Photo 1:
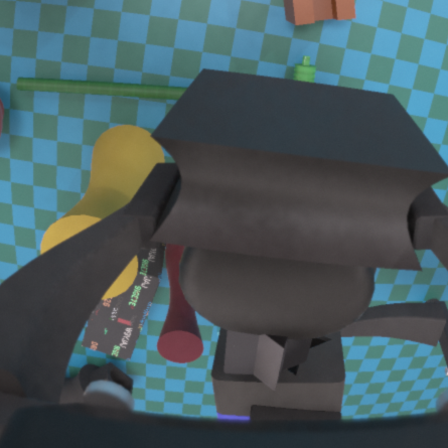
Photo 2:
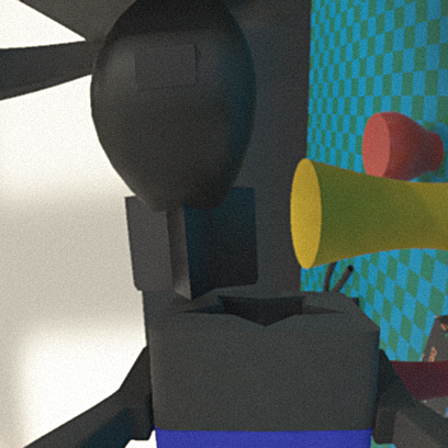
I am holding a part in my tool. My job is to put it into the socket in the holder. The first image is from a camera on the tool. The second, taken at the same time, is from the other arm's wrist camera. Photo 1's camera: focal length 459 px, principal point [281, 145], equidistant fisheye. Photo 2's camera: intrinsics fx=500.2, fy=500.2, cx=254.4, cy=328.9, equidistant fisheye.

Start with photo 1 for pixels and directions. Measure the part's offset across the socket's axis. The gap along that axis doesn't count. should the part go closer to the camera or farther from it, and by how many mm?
farther from the camera, 14.8 mm
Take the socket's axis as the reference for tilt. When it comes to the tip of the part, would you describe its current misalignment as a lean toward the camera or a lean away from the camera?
Away
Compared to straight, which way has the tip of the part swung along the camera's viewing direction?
Away from the camera
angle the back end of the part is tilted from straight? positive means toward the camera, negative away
+3°
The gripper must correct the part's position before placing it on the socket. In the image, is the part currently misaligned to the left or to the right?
To the left
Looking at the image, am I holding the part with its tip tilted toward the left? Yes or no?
Yes
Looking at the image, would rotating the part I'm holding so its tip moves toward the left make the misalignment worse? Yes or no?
Yes
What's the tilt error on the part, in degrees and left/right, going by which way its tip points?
8° left
